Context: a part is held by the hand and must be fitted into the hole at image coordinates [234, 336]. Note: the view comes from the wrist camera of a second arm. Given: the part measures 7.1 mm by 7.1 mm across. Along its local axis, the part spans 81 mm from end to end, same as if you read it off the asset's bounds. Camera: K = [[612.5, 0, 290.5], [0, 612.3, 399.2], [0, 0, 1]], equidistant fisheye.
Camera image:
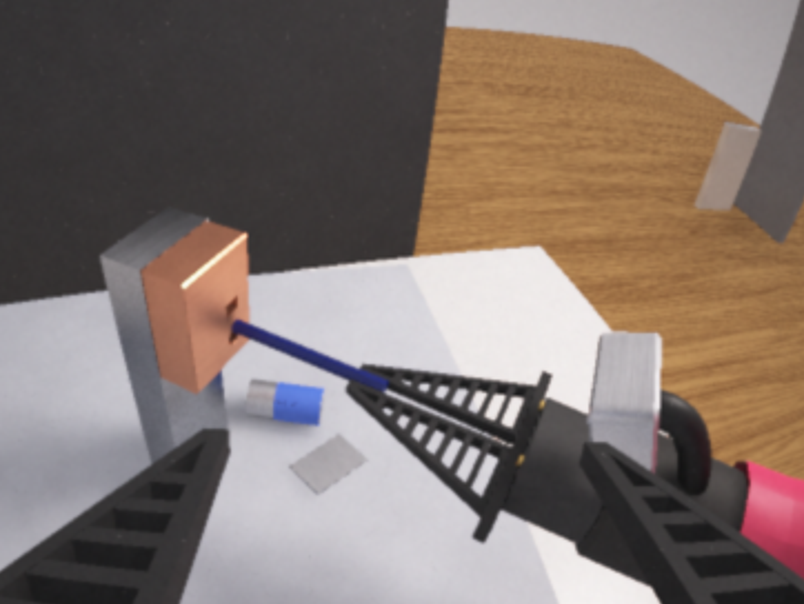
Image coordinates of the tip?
(235, 325)
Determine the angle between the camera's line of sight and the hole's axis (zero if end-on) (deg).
63
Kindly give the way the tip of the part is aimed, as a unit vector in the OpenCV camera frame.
[-0.86, -0.39, 0.34]
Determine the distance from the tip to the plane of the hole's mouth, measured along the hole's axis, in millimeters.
1.4
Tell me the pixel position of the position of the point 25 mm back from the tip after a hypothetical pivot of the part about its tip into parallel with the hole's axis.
(278, 343)
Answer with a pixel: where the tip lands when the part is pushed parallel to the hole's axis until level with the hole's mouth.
(233, 324)
